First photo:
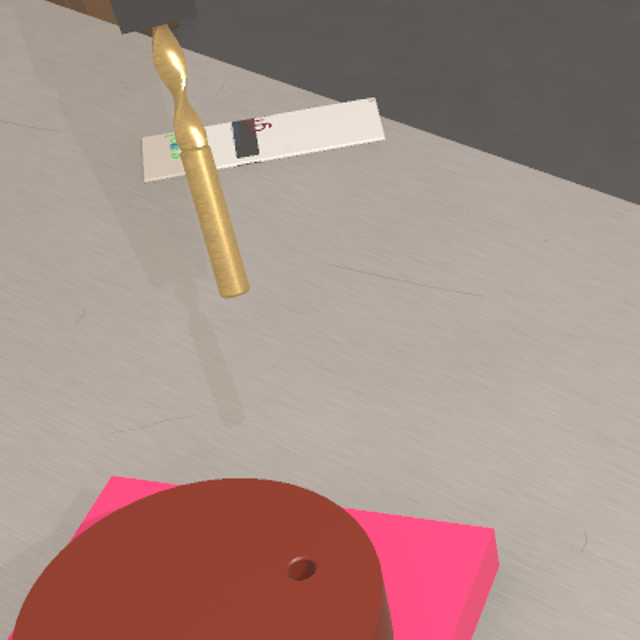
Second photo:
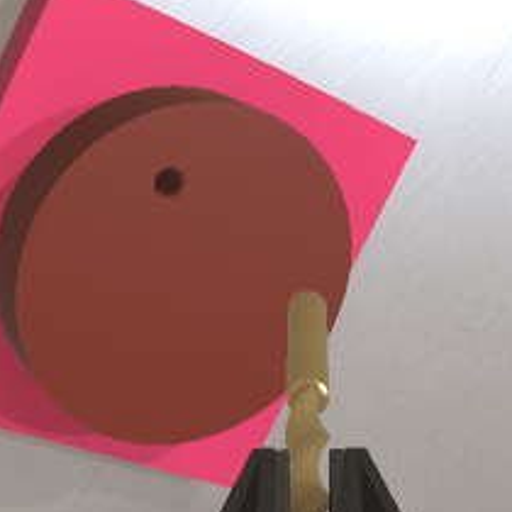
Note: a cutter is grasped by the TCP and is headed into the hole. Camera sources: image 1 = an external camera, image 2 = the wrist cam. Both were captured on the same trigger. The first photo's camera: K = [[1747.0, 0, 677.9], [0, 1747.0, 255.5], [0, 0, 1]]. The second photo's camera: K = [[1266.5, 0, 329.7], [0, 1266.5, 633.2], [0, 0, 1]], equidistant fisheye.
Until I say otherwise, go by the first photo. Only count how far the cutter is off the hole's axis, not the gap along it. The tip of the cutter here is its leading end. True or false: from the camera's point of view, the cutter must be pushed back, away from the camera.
False
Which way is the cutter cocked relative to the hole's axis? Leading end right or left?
right
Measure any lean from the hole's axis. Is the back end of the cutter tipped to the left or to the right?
left
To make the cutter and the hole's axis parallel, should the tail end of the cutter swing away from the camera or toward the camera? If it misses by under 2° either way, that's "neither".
toward
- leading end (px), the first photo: (235, 294)
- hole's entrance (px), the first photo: (301, 568)
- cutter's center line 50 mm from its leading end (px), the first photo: (179, 97)
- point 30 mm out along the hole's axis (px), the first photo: (282, 492)
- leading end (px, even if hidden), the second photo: (307, 306)
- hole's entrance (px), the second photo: (169, 183)
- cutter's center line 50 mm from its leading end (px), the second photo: (307, 438)
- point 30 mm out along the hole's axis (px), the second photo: (217, 214)
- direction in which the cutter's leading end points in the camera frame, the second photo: [-0.02, -0.64, 0.76]
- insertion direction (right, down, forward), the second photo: [-0.49, -0.54, 0.69]
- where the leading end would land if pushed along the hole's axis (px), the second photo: (137, 188)
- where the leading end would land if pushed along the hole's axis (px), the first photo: (297, 545)
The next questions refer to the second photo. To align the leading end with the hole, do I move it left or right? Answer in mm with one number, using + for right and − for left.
8.7
